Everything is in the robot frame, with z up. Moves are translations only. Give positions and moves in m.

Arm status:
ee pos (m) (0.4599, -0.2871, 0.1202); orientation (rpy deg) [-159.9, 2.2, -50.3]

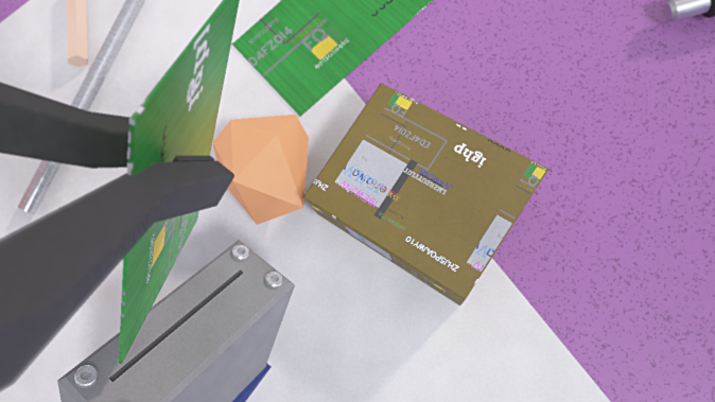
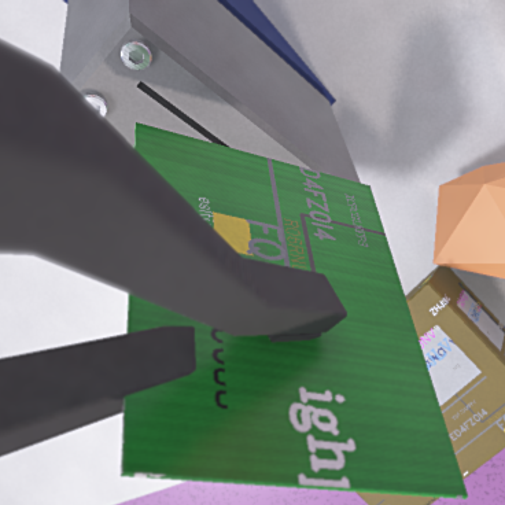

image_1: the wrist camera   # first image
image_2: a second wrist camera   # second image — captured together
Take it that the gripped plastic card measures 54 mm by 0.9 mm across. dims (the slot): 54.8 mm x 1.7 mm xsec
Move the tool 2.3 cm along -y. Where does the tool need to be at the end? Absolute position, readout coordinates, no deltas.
(0.4599, -0.3101, 0.1202)

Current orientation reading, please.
[-159.9, 2.2, -50.3]
